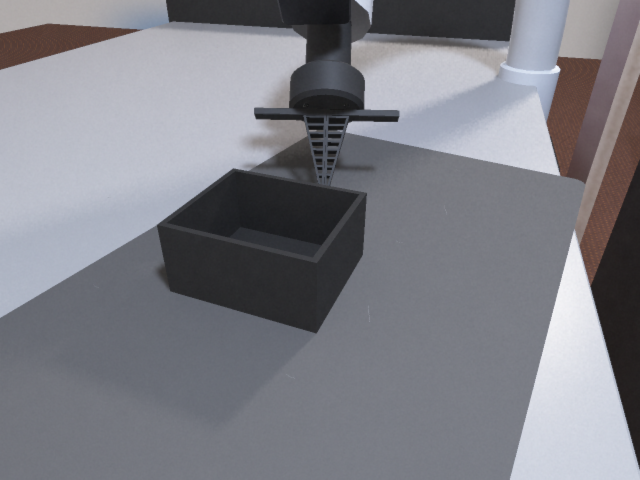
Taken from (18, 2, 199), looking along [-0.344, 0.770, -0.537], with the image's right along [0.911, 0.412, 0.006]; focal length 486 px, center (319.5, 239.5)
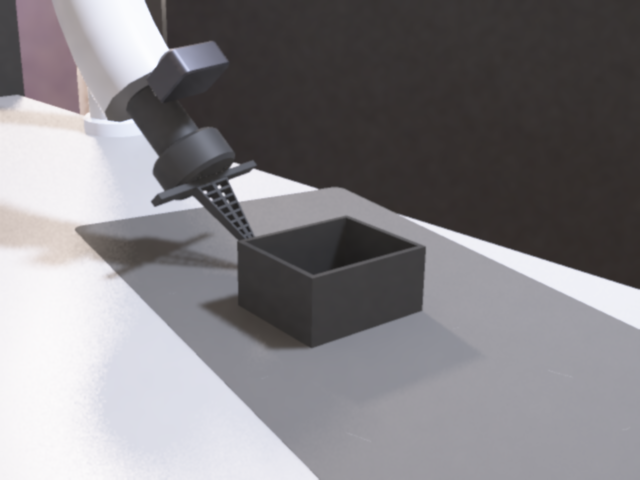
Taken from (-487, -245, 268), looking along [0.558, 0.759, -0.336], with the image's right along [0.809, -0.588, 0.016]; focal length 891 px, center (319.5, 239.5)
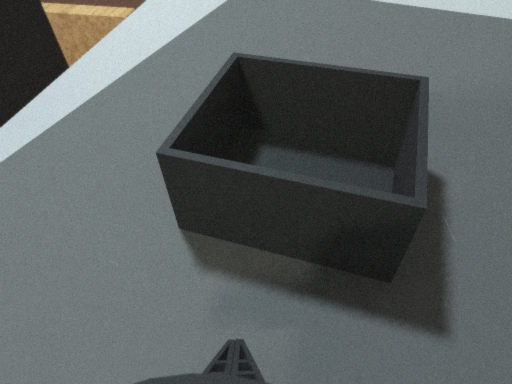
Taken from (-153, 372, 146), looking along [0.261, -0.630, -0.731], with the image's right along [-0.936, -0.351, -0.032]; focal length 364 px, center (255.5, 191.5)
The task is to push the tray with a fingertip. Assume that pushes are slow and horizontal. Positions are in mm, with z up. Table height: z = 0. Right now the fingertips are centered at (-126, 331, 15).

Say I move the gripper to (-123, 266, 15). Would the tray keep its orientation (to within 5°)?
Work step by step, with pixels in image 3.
The push goes from (236, 347) to (284, 211).
In image 3, it goes mostly up.
The center of mass is at (301, 162). Projected to the push's height, it's at (301, 168).
The push's line passes through the center of mass.
Pushing up, through the center of mass, slides it with almost no turn.
Answer: Yes.
